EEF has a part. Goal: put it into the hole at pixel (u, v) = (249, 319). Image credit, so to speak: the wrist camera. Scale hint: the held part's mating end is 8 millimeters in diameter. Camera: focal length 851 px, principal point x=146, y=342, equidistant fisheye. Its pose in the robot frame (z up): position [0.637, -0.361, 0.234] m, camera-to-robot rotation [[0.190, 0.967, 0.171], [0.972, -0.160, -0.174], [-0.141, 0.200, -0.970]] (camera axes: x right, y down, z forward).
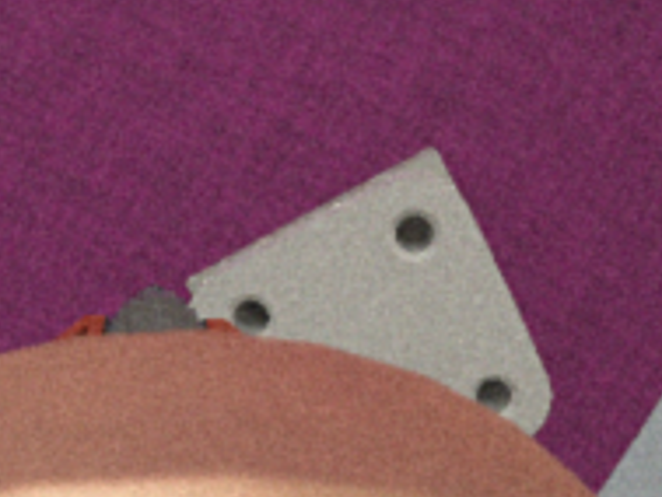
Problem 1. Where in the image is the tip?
x=154, y=301
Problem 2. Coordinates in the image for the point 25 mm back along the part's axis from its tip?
x=155, y=330
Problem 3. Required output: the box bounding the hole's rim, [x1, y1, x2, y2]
[231, 301, 268, 337]
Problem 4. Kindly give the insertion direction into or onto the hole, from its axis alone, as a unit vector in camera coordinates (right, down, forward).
[0.26, -0.26, 0.93]
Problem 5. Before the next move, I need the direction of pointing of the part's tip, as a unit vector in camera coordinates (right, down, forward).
[0.00, -0.29, 0.96]
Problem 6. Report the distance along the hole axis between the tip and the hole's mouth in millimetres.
Hard to tell at this size: roughly 0 to 19 mm. A closer look would settle it.
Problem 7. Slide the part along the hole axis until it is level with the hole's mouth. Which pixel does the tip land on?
x=161, y=295
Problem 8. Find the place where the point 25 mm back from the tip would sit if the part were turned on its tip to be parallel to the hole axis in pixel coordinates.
x=123, y=328
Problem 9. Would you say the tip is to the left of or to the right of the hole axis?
Left
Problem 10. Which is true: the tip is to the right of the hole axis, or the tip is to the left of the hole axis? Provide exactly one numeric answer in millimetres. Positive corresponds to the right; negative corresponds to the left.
-21.6
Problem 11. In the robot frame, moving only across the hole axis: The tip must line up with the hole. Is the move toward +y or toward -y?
+y
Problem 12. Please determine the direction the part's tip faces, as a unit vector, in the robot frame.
[-0.12, -0.12, -0.99]
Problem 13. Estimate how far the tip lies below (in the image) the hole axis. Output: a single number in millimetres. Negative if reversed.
-4.6
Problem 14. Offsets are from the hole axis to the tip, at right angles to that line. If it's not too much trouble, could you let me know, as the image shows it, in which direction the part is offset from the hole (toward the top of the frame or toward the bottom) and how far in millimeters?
Toward the top of the frame, 4.6 mm
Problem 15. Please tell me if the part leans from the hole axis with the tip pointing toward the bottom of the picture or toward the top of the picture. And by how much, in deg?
Up, 1°
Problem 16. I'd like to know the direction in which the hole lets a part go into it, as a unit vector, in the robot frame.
[-0.05, 0.14, -0.99]
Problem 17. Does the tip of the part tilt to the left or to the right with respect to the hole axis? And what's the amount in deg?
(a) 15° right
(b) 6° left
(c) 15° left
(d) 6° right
c
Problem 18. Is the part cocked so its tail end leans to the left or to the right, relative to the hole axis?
Right
